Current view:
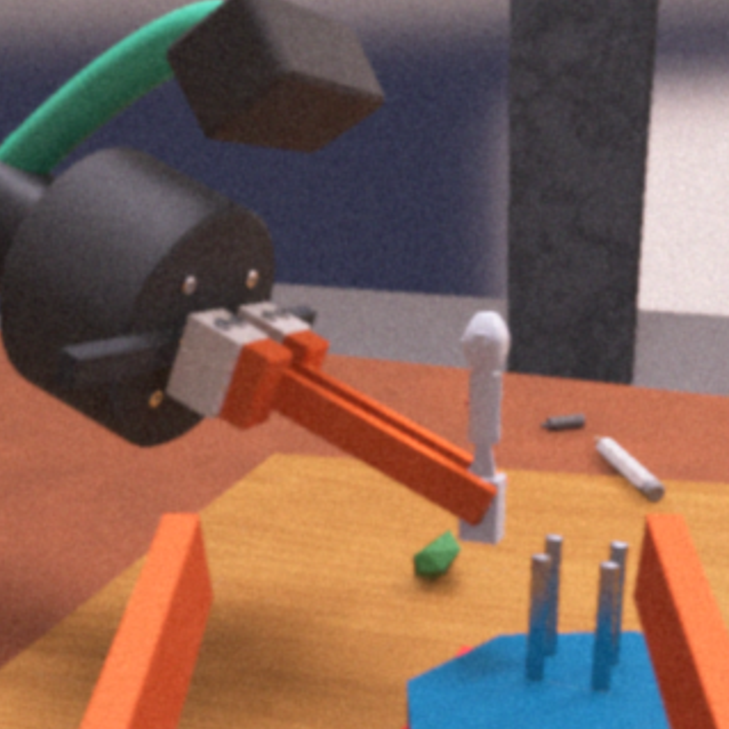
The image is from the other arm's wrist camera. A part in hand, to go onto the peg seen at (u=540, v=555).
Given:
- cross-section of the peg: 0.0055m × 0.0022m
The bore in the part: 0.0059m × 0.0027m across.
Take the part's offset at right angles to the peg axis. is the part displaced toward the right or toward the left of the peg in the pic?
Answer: toward the left
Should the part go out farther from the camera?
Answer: No
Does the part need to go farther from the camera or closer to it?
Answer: Closer to the camera, by 12.0 mm.
